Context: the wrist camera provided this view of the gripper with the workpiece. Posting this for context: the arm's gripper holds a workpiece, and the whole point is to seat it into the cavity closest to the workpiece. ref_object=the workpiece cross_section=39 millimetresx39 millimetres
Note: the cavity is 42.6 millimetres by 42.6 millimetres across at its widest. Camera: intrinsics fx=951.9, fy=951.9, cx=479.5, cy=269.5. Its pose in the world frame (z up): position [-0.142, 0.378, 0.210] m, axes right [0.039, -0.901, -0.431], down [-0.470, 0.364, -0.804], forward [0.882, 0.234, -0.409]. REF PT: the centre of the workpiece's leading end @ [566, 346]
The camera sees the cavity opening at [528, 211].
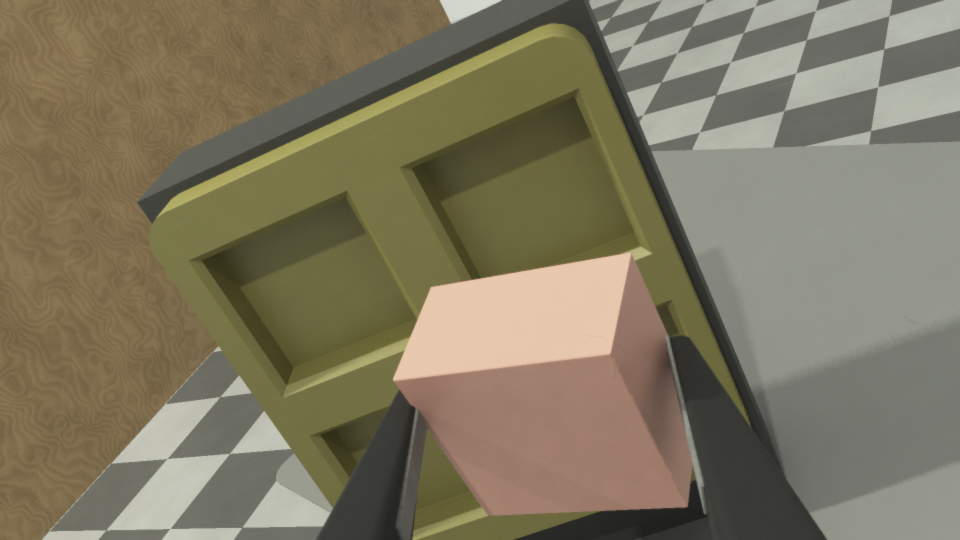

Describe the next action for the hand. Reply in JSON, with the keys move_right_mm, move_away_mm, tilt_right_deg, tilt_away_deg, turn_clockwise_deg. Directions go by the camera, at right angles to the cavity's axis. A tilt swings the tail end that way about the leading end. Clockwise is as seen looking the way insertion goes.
{"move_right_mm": -6.9, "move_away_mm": -0.2, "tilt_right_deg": 13, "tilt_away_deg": -15, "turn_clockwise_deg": -3}
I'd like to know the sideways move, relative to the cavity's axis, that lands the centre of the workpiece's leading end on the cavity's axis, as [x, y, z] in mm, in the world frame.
[0.0, 6.3, 2.7]
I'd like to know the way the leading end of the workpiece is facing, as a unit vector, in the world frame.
[0.94, -0.30, 0.14]
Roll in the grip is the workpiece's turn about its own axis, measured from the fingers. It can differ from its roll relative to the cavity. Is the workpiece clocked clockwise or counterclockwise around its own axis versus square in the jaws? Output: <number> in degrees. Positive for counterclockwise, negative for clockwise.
12
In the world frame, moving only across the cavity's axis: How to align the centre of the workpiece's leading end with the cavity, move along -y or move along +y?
+y
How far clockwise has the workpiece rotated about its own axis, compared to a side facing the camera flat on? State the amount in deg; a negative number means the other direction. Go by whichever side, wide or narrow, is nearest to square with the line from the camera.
-31
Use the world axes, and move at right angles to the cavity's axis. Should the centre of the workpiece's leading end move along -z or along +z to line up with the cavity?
+z
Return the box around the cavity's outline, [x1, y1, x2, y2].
[410, 99, 641, 311]
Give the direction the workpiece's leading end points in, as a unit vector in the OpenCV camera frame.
[0.25, -0.67, 0.70]
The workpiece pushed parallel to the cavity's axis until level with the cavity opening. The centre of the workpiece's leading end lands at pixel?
[556, 210]
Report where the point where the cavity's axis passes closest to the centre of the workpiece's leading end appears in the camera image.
[529, 346]
